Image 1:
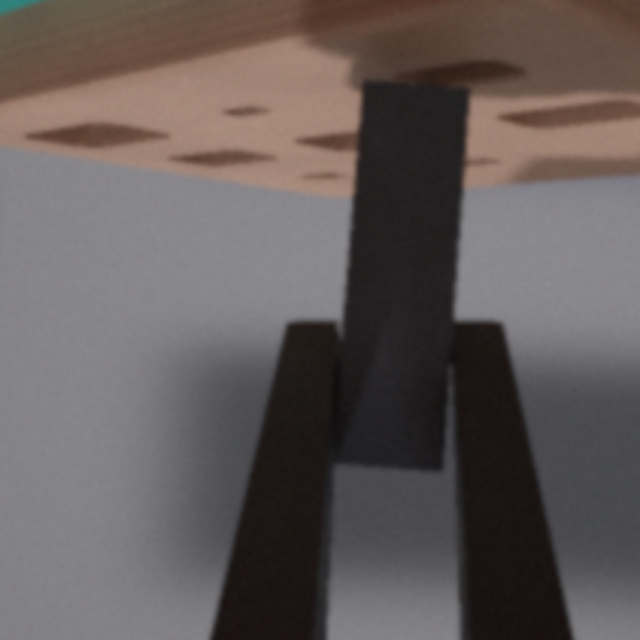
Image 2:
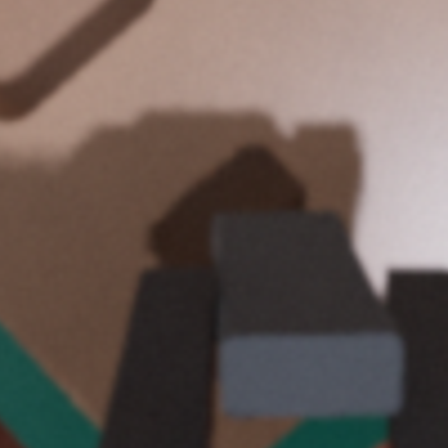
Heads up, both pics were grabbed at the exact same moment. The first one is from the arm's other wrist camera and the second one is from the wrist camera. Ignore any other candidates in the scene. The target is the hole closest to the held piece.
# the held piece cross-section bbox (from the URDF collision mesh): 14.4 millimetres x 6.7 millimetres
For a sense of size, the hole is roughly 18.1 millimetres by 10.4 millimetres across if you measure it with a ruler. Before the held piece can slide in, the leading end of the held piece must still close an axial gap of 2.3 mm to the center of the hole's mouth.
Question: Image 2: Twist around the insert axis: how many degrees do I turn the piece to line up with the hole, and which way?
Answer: 40.8°, counterclockwise
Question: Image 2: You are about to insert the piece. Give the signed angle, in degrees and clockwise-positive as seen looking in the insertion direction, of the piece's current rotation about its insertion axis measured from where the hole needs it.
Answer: +40.8°
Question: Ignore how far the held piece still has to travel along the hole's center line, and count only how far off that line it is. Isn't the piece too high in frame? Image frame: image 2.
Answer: No
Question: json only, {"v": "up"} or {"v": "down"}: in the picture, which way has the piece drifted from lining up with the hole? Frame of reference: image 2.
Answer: {"v": "down"}
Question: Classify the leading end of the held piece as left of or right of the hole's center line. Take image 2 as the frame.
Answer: right
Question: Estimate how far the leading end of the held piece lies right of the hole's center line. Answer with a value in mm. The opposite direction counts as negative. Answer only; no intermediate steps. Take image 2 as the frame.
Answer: 5.7
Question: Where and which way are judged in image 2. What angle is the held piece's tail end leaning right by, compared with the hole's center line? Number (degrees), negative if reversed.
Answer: 2.7
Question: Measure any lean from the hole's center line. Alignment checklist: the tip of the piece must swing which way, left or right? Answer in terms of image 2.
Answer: right
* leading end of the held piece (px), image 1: (416, 89)
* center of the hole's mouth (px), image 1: (458, 76)
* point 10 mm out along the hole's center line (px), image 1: (456, 149)
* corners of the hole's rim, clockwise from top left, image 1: (383, 77), (490, 59), (536, 75), (431, 91)
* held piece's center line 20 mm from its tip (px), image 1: (404, 237)
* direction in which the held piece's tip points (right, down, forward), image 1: [0.08, -0.99, 0.10]
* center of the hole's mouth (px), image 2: (227, 221)
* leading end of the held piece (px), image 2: (278, 240)
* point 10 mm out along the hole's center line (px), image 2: (225, 238)
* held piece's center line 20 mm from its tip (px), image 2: (289, 284)
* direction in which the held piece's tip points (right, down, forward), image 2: [-0.08, -0.15, 0.99]
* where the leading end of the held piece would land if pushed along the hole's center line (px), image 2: (277, 236)
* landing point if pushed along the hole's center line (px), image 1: (417, 72)
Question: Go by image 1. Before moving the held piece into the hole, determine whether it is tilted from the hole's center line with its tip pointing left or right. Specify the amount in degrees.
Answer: 2.6° right
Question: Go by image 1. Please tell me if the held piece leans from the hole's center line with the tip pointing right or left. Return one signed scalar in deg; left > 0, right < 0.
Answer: -2.6
